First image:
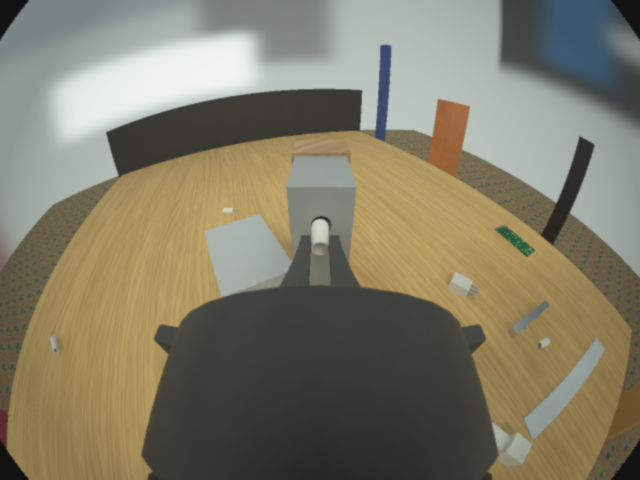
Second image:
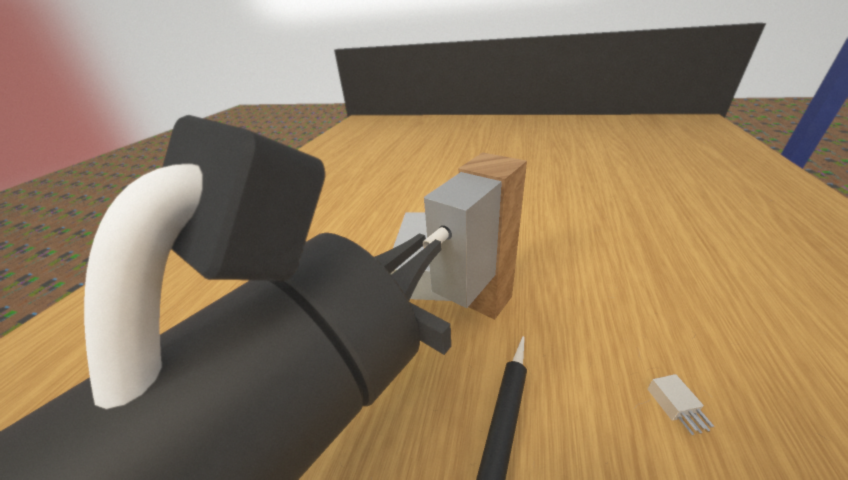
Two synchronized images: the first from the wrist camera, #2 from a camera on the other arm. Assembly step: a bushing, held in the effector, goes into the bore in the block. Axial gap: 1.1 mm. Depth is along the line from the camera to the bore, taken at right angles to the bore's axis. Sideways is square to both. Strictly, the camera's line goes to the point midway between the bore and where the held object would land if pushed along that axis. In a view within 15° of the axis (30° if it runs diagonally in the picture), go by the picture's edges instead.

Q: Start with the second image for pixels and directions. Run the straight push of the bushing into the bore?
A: Yes. It's lined up and straight, so slide it straight in.
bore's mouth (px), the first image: x=321, y=224
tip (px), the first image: x=320, y=226
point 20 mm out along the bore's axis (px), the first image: x=321, y=254
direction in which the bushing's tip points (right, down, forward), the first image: [0.00, -0.62, 0.79]
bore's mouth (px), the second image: x=445, y=232
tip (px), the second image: x=443, y=233
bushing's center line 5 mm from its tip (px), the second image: x=438, y=237
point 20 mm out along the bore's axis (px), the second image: x=424, y=249
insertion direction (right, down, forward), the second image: [0.61, -0.49, 0.62]
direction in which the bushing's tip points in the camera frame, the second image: [0.61, -0.49, 0.62]
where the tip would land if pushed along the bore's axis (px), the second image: x=444, y=232
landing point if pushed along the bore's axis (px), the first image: x=320, y=224
